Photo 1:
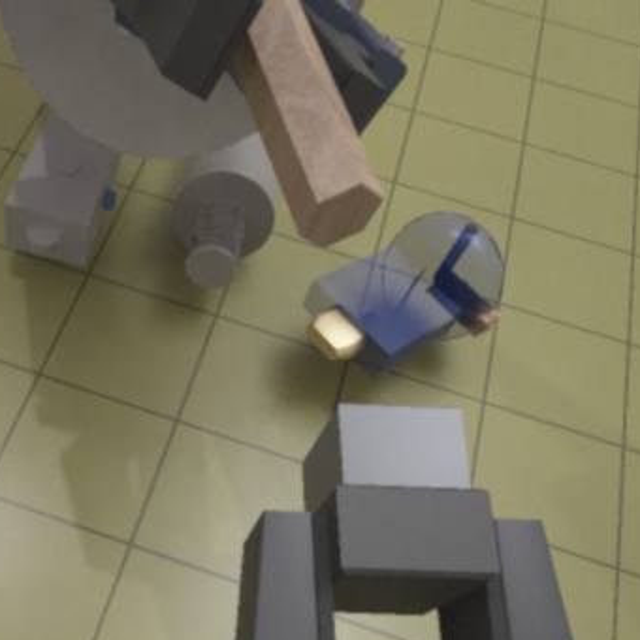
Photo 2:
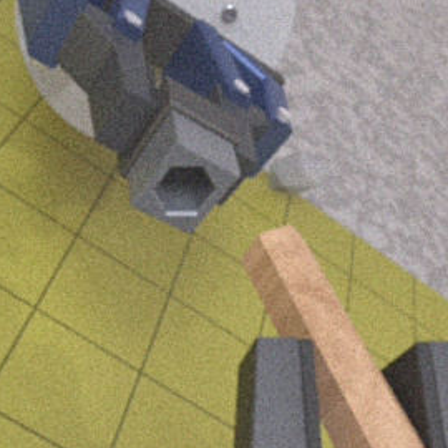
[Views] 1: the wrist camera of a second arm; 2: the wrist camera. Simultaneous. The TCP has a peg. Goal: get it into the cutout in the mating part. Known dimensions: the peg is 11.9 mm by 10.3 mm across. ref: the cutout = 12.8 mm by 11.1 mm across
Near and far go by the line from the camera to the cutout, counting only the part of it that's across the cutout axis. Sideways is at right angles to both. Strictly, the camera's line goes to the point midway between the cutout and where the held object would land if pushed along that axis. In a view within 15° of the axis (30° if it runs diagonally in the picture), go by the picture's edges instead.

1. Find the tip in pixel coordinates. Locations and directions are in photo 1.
(341, 218)
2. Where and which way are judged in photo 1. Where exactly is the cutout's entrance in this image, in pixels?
(374, 435)
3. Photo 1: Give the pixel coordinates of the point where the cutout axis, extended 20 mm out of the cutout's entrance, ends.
(364, 317)
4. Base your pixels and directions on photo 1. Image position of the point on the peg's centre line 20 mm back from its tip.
(297, 110)
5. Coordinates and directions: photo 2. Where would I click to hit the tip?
(271, 248)
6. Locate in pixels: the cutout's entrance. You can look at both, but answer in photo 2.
(184, 191)
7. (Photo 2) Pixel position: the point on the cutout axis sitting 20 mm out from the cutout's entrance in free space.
(195, 253)
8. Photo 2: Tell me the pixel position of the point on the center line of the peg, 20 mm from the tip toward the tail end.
(319, 338)
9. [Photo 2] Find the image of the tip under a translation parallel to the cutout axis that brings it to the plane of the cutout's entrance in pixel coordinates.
(245, 162)
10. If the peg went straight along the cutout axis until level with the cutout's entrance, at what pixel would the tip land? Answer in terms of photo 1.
(355, 390)
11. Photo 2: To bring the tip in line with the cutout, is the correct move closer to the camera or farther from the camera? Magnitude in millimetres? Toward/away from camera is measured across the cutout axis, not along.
2.7 mm farther
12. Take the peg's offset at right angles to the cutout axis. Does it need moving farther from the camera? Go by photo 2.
Yes.
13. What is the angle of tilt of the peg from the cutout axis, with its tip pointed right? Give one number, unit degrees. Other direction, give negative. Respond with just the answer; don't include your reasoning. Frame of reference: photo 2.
-10.3
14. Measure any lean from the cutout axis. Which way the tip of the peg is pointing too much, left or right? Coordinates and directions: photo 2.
It points too much to the left.
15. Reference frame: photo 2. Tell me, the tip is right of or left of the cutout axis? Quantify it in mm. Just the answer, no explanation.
13.5 mm right
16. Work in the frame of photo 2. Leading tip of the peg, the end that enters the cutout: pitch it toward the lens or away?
Away
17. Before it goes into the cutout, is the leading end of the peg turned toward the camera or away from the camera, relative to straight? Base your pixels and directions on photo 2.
toward
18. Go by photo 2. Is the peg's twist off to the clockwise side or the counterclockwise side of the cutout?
counterclockwise
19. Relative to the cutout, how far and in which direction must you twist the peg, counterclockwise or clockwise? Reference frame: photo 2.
Twist it 8.7° clockwise.
